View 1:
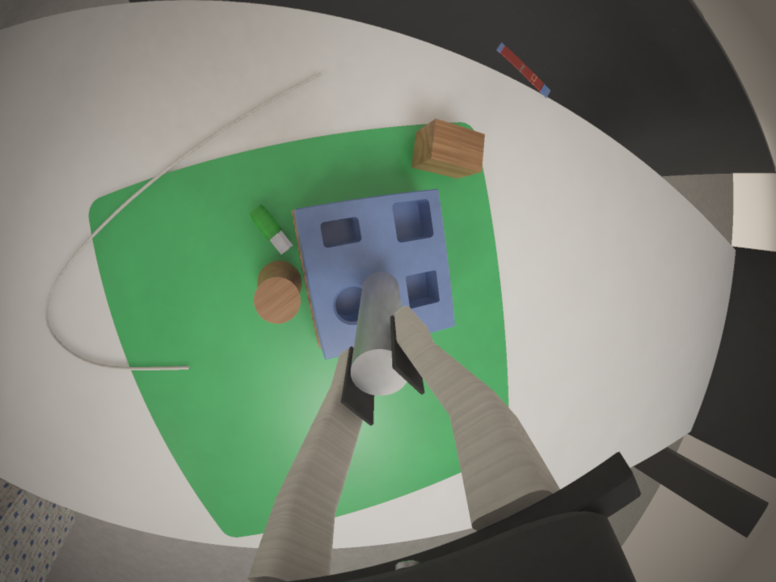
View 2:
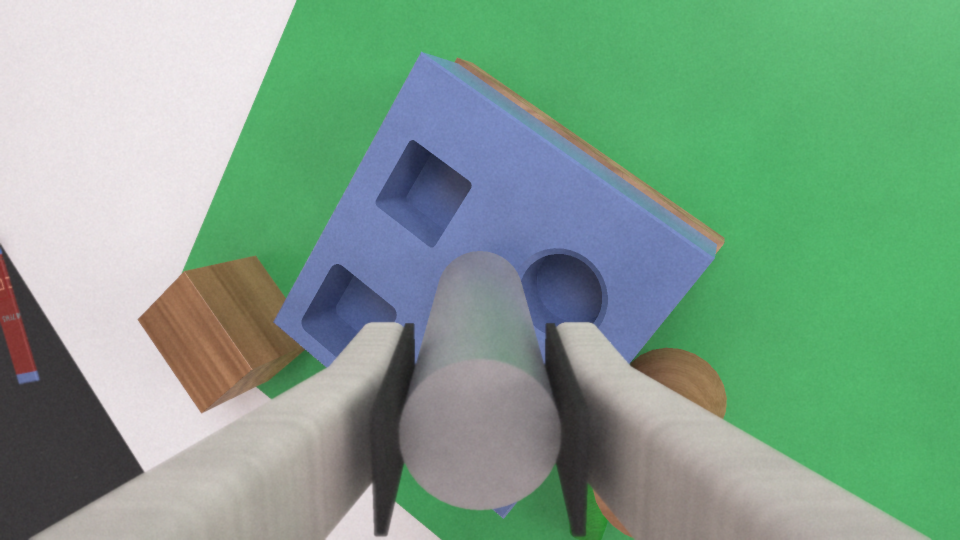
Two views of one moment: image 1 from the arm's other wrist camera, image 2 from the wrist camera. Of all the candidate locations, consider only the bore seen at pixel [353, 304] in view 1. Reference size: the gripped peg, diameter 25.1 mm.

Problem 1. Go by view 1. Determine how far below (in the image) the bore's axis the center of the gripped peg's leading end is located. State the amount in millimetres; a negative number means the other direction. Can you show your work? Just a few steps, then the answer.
Tip at (380, 289), bore at (353, 304)
Gap along the axis ≈ 11.7 mm
Pushed straight in, it lands at (376, 286)
Its miss has a component of 17.3 px up in the image
Scale that way ≈ 1.38 px/mm
Offset = 17.3 / 1.38 = 12.5 mm
Final answer: -12.5

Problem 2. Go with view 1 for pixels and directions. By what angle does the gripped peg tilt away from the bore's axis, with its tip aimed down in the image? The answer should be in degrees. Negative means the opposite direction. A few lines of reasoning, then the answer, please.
Tip at (380, 289)
50 mm back along its center line: (380, 324)
If it were straight, that would be at (406, 304)
The difference has a component of 19.8 px down in the image
At about 1.8 px/mm, that's 19.8 / 1.8 = 11.0 mm
Its tail end leans asin(11.0 / 50) = 13° that way, so its tip points up in the image
Final answer: -13

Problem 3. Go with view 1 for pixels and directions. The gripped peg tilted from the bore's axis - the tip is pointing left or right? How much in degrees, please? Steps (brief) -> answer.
Tip at (380, 289)
50 mm back along its center line: (380, 324)
If it were straight, that would be at (406, 304)
The difference has a component of 24.3 px left
At about 1.77 px/mm, that's 24.3 / 1.77 = 13.7 mm
Its tail end leans asin(13.7 / 50) = 16° that way, so its tip points right
Final answer: Right, 16°

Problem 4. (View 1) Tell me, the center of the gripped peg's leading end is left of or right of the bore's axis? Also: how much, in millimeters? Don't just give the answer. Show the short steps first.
Tip at (380, 289), bore at (353, 304)
Gap along the axis ≈ 11.7 mm
Pushed straight in, it lands at (376, 286)
Its miss has a component of 22.7 px right
Scale that way ≈ 1.37 px/mm
Offset = 22.7 / 1.37 = 16.6 mm
Final answer: Right, 16.6 mm
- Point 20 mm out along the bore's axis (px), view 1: (360, 311)
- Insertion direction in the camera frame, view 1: [-0.28, -0.15, 0.95]
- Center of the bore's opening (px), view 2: (558, 297)
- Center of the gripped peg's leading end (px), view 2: (479, 293)
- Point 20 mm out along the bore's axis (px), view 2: (540, 312)
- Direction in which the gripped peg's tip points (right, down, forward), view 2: [0.00, -0.20, 0.98]
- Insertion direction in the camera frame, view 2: [0.35, -0.16, 0.92]
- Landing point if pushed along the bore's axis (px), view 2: (493, 285)
